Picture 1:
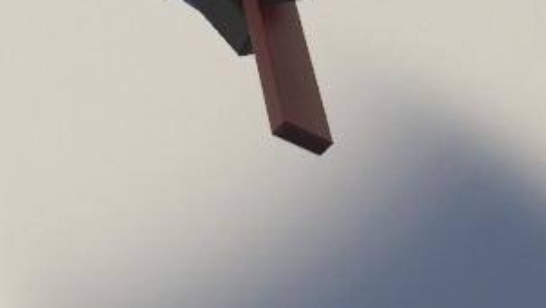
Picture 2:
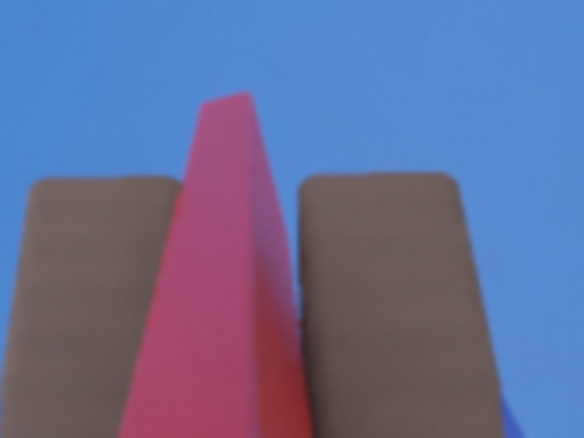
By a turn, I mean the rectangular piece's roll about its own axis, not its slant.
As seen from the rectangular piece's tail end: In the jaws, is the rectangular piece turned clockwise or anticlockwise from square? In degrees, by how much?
13° anticlockwise
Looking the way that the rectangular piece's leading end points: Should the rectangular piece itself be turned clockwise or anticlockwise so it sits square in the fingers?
clockwise
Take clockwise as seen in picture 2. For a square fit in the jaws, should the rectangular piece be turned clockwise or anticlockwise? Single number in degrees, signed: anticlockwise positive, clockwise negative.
-13
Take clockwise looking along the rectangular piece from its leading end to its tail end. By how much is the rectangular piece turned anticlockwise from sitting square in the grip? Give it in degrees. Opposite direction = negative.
-13
